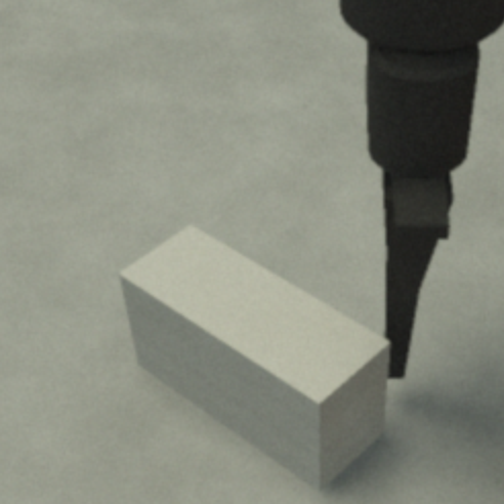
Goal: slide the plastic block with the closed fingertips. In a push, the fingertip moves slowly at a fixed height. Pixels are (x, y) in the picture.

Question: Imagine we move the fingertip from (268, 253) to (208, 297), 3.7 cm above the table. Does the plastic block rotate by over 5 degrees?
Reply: Yes.

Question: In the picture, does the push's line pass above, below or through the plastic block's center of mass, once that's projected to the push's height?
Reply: Above it
